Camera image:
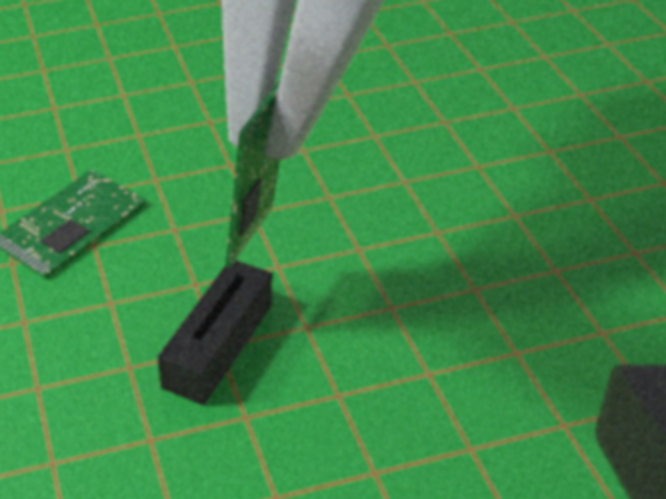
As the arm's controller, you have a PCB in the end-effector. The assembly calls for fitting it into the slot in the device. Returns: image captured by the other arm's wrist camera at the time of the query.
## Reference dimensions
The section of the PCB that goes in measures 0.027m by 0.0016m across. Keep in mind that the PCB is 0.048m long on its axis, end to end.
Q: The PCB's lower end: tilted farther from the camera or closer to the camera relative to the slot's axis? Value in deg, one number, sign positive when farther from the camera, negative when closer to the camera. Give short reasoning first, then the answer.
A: Lower end at (249, 236)
30 mm back along its center line: (260, 155)
If it were straight, that would be at (250, 150)
The difference has a component of 5.2 px closer to the camera
At about 2.37 px/mm, that's 5.2 / 2.37 = 2.2 mm
Its top leans asin(2.2 / 30) = 4° that way, so its lower end points farther from the camera
=> 4

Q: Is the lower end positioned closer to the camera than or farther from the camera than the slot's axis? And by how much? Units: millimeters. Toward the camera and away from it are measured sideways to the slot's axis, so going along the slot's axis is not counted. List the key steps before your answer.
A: Lower end at (249, 236), slot at (220, 305)
Gap along the axis ≈ 13.2 mm
Pushed straight in, it lands at (249, 270)
Its miss has a component of 35.3 px farther from the camera
Scale that way ≈ 2.43 px/mm
Offset = 35.3 / 2.43 = 14.5 mm
=> 14.5 mm farther

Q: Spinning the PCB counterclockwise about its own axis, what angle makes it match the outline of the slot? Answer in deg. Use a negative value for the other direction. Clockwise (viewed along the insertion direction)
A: 0

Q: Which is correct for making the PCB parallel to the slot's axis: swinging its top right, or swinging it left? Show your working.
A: Lower end at (249, 236)
30 mm back along its center line: (260, 155)
If it were straight, that would be at (250, 150)
The difference has a component of 9.7 px right
At about 3.84 px/mm, that's 9.7 / 3.84 = 2.5 mm
Its top leans asin(2.5 / 30) = 5° that way, so its lower end points left
=> Left

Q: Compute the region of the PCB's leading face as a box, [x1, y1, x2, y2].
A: [225, 207, 272, 268]

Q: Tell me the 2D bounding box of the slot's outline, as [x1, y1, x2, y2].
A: [191, 273, 247, 340]

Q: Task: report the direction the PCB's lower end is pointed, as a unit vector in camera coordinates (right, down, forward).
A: [-0.04, 0.58, 0.81]

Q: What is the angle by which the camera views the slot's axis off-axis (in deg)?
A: 44
